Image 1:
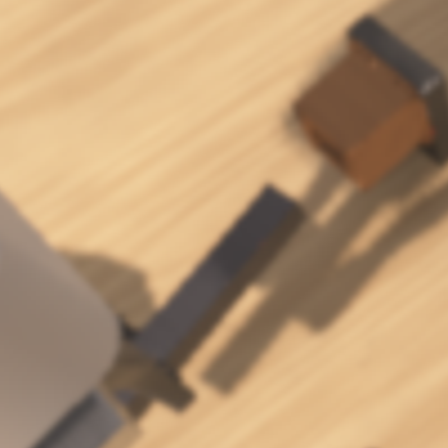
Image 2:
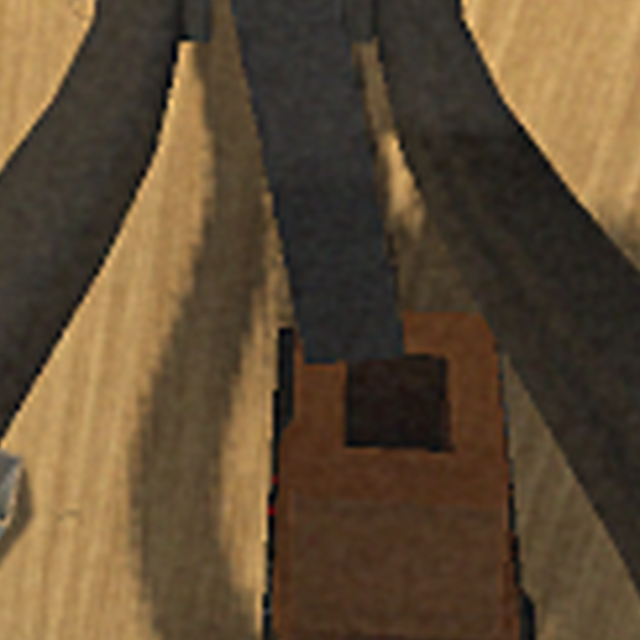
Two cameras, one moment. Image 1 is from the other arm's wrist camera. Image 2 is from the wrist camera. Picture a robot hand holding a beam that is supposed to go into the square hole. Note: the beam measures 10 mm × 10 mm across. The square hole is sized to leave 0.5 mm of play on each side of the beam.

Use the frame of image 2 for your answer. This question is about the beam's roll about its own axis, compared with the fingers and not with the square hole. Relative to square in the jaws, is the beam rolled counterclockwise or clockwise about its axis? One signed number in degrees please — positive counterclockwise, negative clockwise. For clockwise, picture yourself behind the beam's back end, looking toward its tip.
0
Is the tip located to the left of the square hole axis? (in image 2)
yes
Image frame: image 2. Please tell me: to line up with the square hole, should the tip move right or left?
right
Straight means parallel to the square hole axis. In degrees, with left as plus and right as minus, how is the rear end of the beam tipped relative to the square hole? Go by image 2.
+8°
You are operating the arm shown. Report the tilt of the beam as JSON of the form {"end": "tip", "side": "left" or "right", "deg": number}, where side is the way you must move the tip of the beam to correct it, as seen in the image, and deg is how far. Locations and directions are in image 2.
{"end": "tip", "side": "left", "deg": 8}
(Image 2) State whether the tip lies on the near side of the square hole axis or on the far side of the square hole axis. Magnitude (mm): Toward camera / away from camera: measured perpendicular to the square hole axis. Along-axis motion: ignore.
near side, 4 mm
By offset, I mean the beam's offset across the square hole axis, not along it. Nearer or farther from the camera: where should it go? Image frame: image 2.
farther
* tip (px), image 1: [288, 199]
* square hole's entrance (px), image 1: [328, 149]
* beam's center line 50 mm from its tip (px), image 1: [146, 368]
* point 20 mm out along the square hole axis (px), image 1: [268, 203]
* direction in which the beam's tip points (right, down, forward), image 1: [0.57, -0.75, 0.33]
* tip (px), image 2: [352, 316]
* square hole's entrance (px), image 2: [397, 399]
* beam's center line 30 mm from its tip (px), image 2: [308, 85]
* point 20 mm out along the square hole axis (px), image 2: [402, 263]
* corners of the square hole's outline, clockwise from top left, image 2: [345, 350], [446, 355], [453, 452], [344, 446]
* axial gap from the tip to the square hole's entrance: 17 mm
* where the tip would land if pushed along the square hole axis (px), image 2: [350, 430]
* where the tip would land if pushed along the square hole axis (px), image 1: [338, 153]
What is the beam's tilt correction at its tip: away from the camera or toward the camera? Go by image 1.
The tip needs 4° toward the camera.
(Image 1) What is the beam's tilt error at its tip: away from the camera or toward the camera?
The tip is off by 4° away from the camera.
